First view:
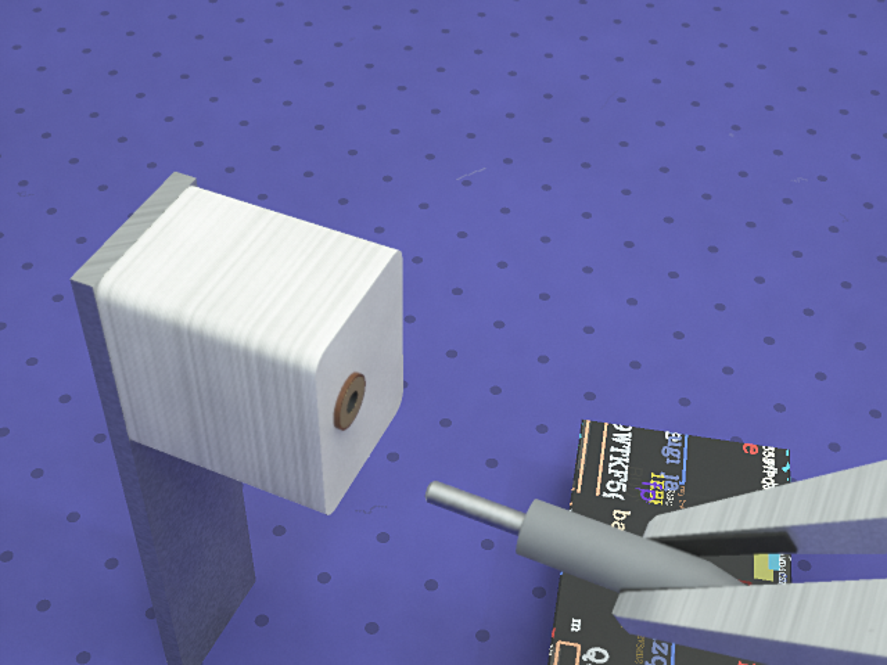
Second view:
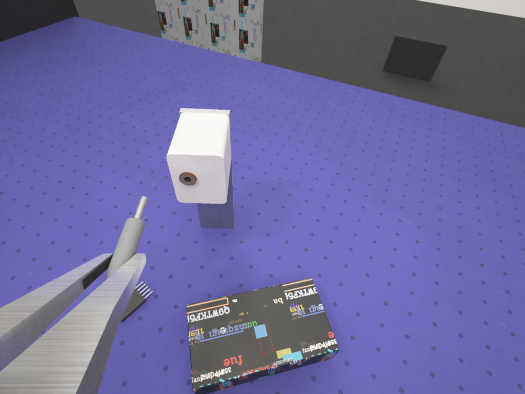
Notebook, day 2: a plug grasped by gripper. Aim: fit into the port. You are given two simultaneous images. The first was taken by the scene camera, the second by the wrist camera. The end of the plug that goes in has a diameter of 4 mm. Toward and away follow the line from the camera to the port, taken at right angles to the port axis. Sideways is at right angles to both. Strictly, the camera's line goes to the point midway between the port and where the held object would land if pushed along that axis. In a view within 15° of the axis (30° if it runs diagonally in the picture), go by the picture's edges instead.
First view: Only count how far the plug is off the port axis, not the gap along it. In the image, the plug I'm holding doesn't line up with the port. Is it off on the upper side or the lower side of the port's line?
lower
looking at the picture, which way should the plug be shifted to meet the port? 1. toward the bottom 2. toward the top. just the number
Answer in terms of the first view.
2
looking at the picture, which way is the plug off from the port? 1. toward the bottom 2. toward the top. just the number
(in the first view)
1
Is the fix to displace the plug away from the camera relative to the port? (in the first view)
Yes
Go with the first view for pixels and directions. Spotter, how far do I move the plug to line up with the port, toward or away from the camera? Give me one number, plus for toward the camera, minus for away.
-18.6 mm
